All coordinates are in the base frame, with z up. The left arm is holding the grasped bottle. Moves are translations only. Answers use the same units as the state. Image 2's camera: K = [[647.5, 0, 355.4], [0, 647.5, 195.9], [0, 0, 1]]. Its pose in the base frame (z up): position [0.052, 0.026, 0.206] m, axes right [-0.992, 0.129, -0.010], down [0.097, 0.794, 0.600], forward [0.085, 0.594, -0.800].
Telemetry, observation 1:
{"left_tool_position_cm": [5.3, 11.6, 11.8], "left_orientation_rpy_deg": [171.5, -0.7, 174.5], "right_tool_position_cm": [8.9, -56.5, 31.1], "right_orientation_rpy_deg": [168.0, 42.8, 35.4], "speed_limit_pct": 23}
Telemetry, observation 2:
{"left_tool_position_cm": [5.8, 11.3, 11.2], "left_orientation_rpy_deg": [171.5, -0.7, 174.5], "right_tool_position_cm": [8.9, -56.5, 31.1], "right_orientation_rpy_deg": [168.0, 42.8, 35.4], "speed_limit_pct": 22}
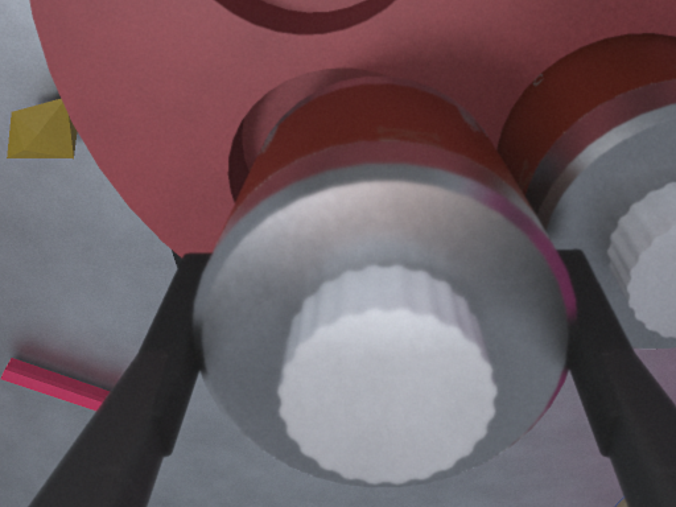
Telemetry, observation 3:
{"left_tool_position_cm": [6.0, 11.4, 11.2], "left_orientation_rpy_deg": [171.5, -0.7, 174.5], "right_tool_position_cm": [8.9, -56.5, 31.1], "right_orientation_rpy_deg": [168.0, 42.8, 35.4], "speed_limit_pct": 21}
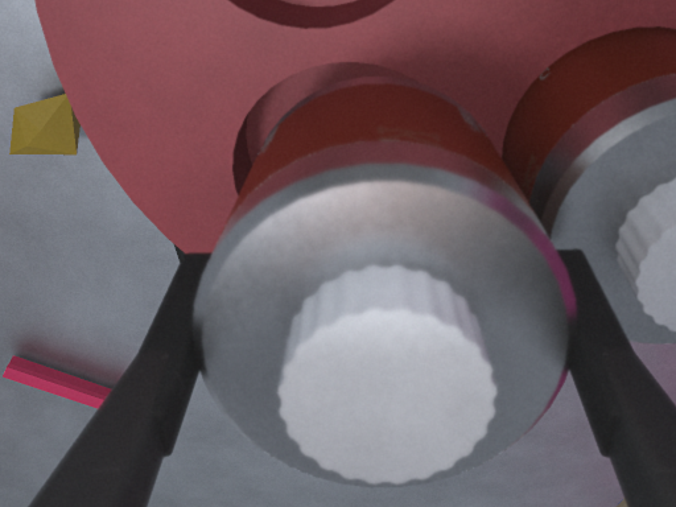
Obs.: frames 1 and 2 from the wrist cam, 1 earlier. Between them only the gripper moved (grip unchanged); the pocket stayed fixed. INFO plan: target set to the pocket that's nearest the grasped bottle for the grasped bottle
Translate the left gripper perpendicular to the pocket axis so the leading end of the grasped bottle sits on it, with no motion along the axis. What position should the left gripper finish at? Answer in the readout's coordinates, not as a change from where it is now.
[6.7, 11.5, 11.2]
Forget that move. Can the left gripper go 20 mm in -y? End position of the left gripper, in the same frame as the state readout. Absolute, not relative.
[6.0, 9.4, 11.2]
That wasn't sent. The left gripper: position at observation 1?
[5.3, 11.6, 11.8]
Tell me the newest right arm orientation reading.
[168.0, 42.8, 35.4]
